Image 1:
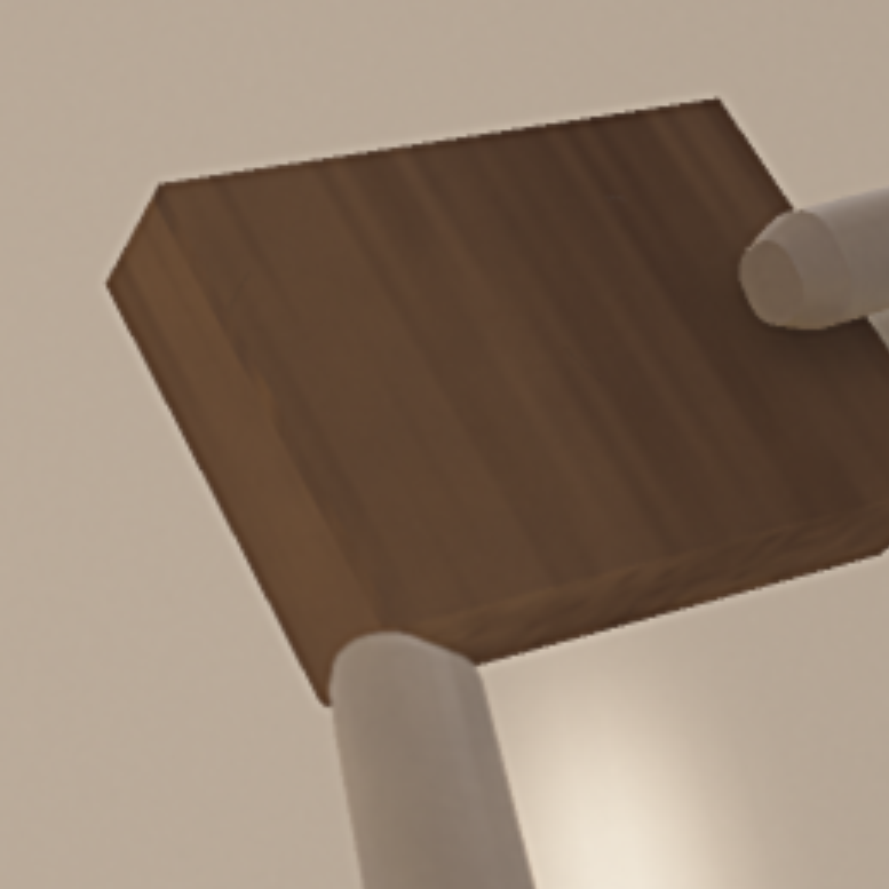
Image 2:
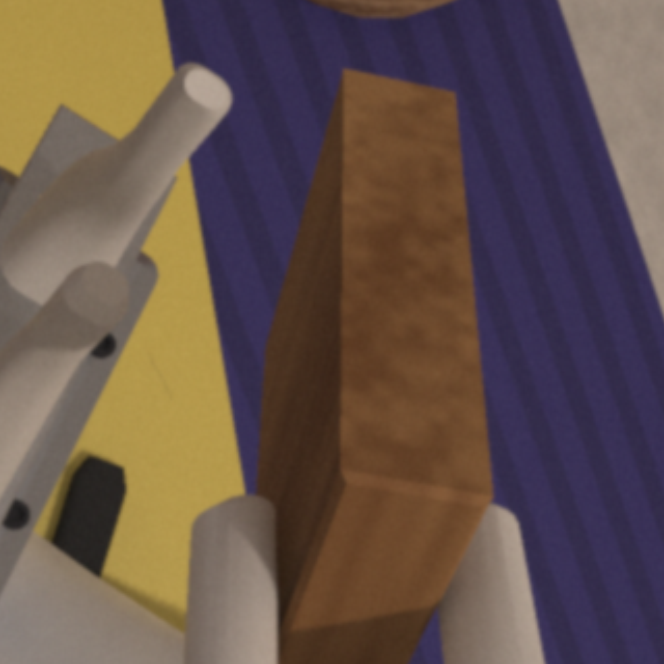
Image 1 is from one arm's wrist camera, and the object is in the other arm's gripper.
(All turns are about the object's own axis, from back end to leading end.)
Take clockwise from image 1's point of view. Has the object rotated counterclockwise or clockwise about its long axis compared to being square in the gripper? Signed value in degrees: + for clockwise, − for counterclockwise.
-12

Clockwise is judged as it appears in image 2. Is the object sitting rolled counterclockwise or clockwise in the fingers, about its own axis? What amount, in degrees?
clockwise, 12°

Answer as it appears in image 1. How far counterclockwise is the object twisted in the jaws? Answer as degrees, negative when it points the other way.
12

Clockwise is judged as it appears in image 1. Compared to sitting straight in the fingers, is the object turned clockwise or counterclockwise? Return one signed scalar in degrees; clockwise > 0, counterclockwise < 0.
-12
